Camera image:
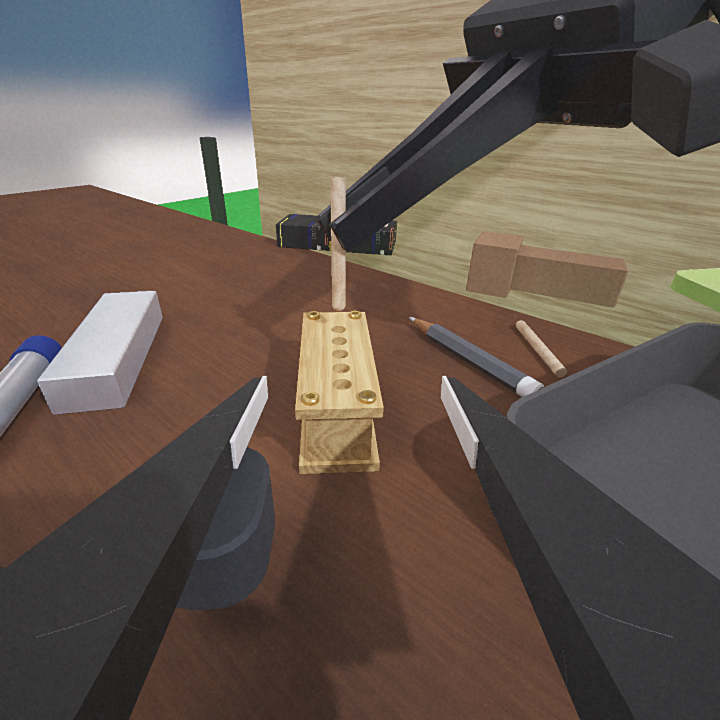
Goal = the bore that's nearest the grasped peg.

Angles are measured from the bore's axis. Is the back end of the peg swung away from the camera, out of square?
Yes
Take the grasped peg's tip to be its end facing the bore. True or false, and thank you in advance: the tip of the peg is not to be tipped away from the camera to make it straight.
False
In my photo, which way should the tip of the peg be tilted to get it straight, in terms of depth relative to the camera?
Away from the camera
